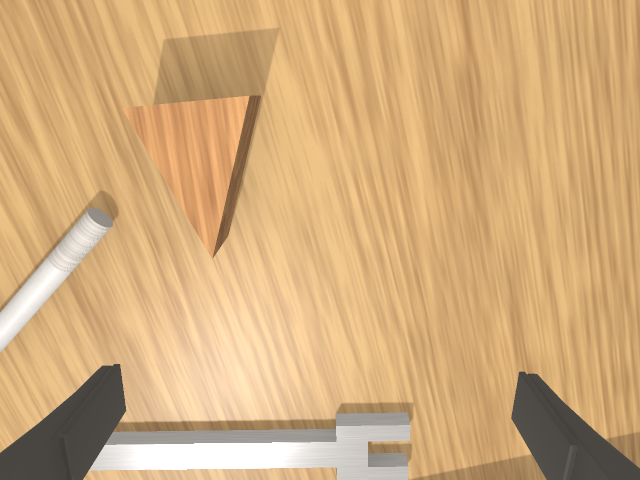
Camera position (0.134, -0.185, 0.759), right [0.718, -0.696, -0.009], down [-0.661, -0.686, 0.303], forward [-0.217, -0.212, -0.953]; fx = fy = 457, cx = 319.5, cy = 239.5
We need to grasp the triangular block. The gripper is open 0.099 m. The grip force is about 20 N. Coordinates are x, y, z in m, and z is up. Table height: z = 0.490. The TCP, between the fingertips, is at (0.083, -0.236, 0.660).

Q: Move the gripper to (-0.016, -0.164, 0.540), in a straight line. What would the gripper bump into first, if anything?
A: Nothing

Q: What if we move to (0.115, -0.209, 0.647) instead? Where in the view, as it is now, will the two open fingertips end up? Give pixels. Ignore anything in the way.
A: (140, 217) and (529, 224)

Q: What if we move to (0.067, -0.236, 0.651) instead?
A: (101, 401) and (453, 408)
